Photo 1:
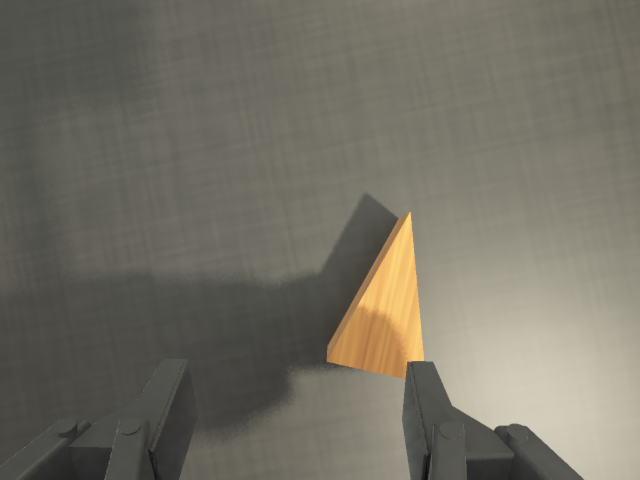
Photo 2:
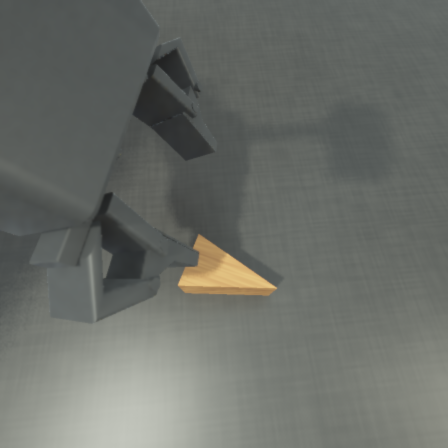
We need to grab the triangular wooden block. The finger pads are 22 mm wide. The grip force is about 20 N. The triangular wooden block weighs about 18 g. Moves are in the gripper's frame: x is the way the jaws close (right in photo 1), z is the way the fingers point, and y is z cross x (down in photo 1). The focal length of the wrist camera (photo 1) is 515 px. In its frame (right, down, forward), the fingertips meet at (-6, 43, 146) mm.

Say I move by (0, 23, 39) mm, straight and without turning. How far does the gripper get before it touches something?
About 29 mm

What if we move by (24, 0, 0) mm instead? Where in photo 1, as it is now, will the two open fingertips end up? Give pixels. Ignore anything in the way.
(278, 389) and (490, 392)

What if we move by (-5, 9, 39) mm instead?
(209, 328) and (376, 330)

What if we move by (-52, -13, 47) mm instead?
(76, 264) and (243, 265)

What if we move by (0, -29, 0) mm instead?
(179, 305) and (411, 307)

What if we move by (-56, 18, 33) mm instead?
(66, 358) and (231, 360)
